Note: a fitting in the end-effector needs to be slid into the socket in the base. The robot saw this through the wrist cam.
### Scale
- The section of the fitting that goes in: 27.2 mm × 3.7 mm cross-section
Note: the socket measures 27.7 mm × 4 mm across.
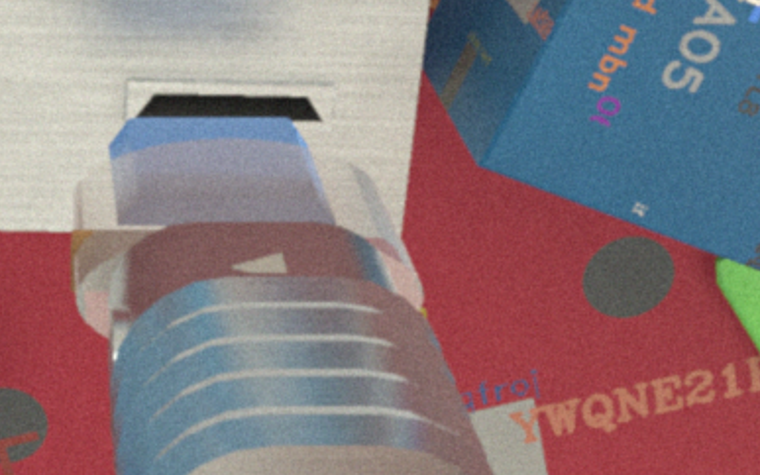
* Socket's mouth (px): (230,107)
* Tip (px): (207,129)
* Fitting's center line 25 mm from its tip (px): (226,204)
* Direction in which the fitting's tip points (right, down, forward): [0.00, -0.43, 0.90]
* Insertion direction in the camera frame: [0.00, -0.43, 0.90]
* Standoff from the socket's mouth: 18 mm
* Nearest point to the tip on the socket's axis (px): (243,155)
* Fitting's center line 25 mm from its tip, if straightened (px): (226,204)
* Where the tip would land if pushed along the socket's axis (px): (196,83)

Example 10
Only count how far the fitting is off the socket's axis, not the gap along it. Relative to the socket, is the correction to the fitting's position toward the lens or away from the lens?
Away from the lens

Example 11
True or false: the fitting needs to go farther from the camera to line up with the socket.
True

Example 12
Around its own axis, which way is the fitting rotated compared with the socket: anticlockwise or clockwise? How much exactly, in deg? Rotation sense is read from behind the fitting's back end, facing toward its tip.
1° anticlockwise

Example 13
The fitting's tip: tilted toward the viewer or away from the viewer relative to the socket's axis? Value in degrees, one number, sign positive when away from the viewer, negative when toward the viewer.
0
